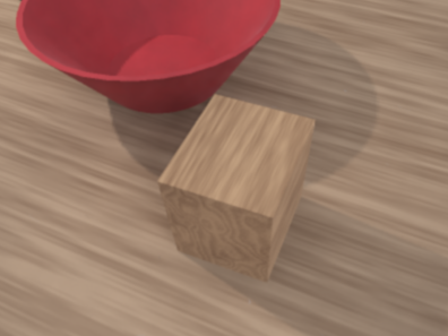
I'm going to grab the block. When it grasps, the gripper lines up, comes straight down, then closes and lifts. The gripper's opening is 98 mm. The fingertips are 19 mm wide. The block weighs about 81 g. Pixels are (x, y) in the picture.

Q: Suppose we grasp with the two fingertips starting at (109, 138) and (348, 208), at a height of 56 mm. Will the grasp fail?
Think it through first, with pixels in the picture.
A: Way in: clear.
Between the pads: nothing. They close 3 mm short of it.
Answer: Yes
